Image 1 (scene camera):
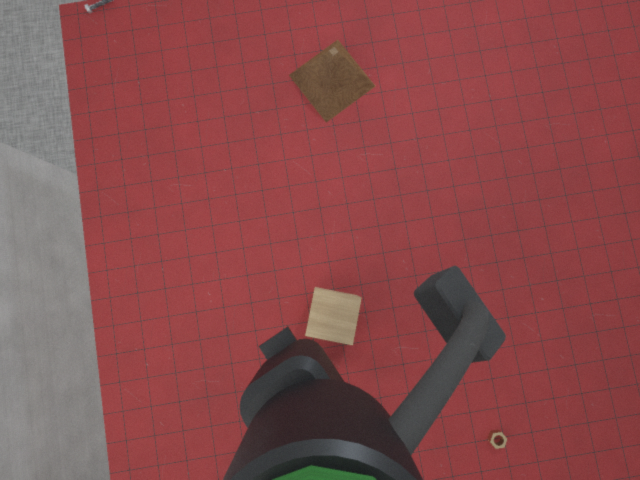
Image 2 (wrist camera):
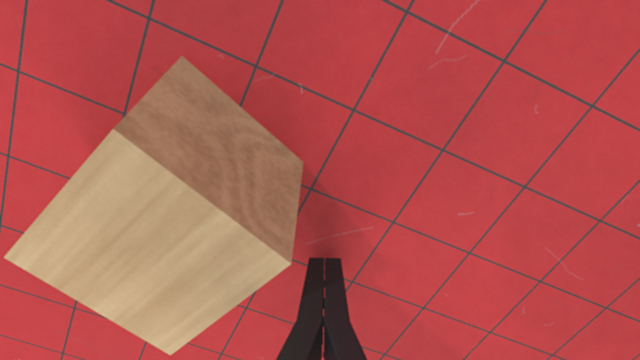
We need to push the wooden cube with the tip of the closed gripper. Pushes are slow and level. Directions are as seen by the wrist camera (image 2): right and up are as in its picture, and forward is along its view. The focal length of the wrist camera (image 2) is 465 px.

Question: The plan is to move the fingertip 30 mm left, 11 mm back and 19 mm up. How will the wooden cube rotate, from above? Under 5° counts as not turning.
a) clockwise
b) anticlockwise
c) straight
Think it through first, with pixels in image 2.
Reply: The push goes from [324, 276] to [209, 213].
In image 2, it goes mostly left.
The center of mass is at [176, 202]. Projected to the push's height, it's at [191, 172].
The push's line passes below the center of mass.
Pushing left, below the center of mass, turns it clockwise.
Answer: a

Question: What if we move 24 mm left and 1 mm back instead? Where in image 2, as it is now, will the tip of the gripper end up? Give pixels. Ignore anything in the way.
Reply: [239, 277]

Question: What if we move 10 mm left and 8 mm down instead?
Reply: [291, 303]

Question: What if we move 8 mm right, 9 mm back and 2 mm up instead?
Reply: [353, 274]
